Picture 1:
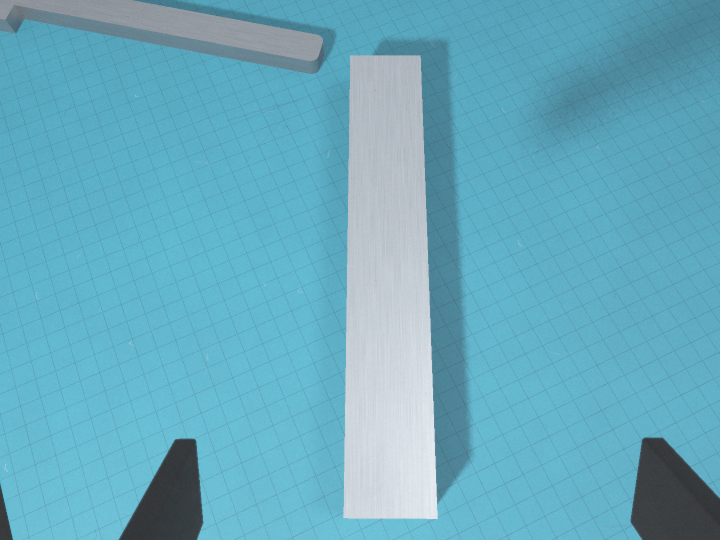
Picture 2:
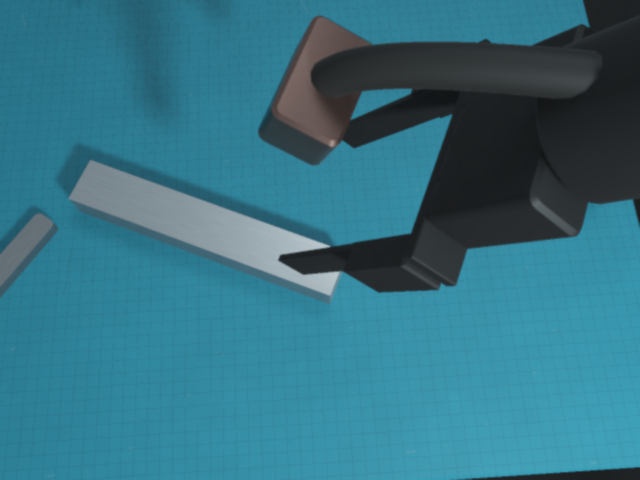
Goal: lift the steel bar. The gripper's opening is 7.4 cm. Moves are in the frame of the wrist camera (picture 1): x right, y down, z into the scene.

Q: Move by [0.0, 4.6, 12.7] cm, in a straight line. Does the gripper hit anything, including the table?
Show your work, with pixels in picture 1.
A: Path of the gripper's tip: [417, 478] to [384, 477]
Height above the table: 14.5 cm to 1.0 cm
Nothing is in the way.
Answer: No
